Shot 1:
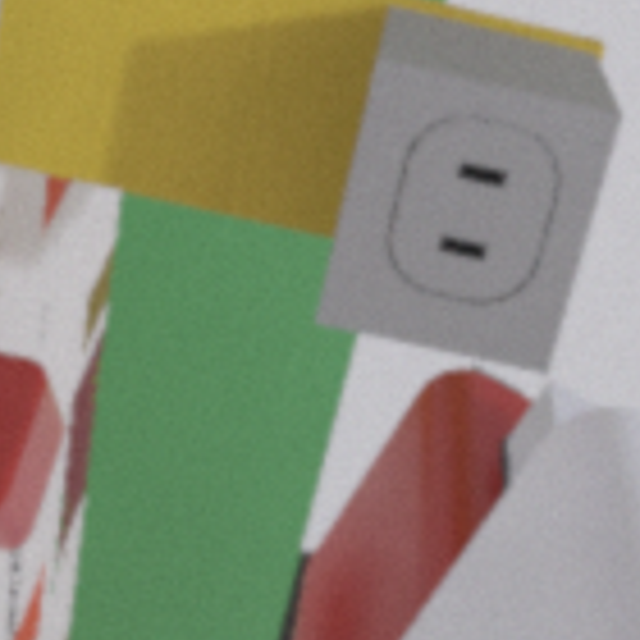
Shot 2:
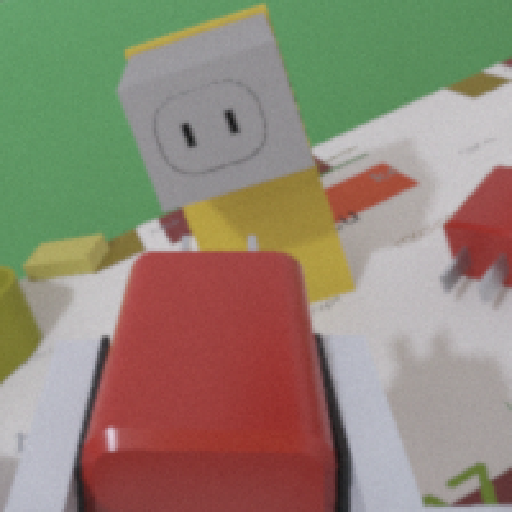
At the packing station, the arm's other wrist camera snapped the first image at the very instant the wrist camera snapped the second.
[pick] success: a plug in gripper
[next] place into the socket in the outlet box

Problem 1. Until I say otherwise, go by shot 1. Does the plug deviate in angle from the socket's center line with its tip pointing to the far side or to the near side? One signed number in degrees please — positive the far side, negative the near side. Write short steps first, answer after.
If it were straight, the plug would be seen about 31° from end-on
It's seen about 29° from end-on
Its rear end leans 31 - 29 = 2° to the near side, so its tip points to the far side
Answer: 2
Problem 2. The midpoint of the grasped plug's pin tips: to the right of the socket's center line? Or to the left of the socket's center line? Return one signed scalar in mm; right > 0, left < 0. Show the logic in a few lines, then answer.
Tip at (464, 427), socket at (472, 211)
Gap along the axis ≈ 62.1 mm
Pushed straight in, it lands at (460, 212)
Its miss has a component of 11.8 px left
Scale that way ≈ 6.33 px/mm
Offset = 11.8 / 6.33 = 1.9 mm
Answer: -1.9
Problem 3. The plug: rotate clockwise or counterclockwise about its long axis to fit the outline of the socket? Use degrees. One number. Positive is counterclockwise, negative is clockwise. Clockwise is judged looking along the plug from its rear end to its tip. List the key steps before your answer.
Across its tip, its midline runs from (439, 413) to (488, 440)
Matched to the socket, that would run from (436, 421) to (492, 433)
So it's rolled about 18° clockwise
Answer: 18
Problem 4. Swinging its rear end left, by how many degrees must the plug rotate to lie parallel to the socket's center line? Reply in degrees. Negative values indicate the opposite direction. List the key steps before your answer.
Tip at (464, 427)
10 mm back along its center line: (466, 476)
If it were straight, that would be at (465, 480)
The difference has a component of 1.3 px right
At about 9.83 px/mm, that's 1.3 / 9.83 = 0.1 mm
Its rear end leans asin(0.1 / 10) = 1° that way, so its tip points left
Answer: 1
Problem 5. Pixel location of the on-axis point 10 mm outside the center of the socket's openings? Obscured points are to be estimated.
(473, 236)
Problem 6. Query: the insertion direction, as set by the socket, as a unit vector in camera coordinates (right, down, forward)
[0.00, -0.25, 0.97]
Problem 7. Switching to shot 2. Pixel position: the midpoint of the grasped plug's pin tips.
(219, 249)
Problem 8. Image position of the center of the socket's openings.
(210, 128)
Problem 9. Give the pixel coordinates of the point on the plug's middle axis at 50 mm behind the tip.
(210, 463)
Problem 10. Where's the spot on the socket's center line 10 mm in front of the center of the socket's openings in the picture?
(210, 142)
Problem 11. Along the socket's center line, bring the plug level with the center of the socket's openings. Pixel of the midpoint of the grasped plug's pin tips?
(214, 133)
